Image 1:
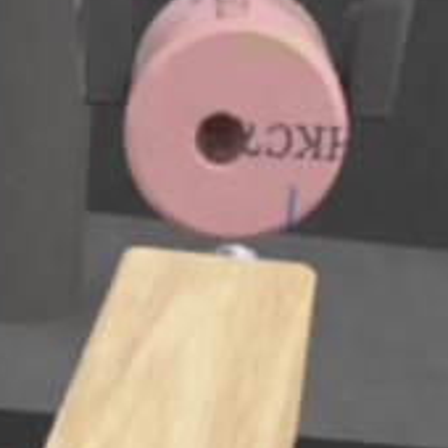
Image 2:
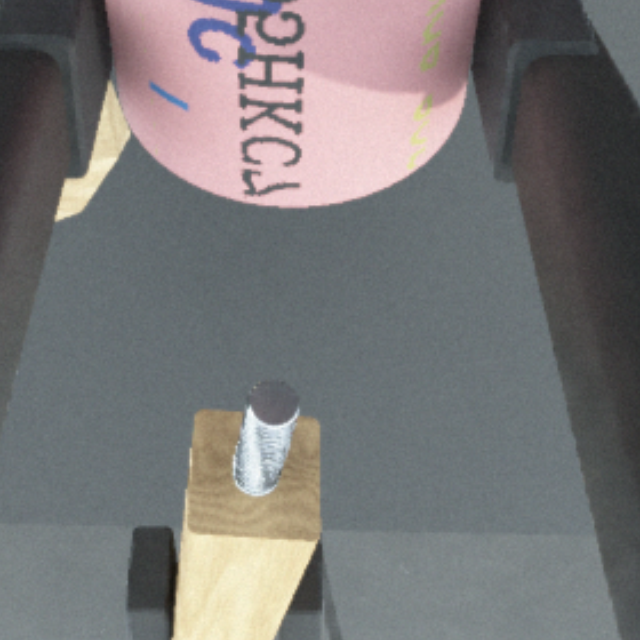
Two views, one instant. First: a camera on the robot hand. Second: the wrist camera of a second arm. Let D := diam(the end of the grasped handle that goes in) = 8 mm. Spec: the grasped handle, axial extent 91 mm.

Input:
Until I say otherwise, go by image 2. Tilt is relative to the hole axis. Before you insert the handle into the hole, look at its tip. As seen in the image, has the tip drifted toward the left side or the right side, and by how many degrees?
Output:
The right side, 7 degrees
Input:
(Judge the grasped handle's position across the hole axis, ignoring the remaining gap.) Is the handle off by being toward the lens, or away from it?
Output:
Toward the lens, 3 mm.
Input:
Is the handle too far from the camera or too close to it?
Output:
Too close to the camera, by 3 mm.
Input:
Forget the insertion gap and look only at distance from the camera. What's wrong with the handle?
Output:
Too close to the camera.
